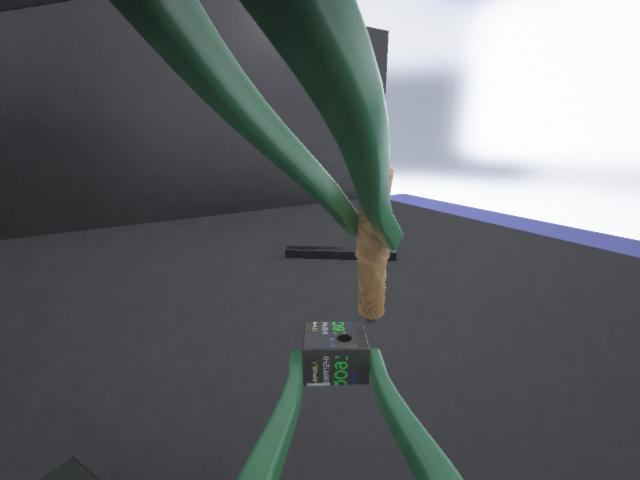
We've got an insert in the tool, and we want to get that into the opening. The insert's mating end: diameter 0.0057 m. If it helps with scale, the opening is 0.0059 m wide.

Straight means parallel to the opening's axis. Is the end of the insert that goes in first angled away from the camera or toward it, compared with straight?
away
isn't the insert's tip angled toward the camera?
no
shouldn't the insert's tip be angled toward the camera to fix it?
yes
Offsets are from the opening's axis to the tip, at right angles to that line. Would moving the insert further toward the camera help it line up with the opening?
Yes
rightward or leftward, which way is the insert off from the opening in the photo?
rightward
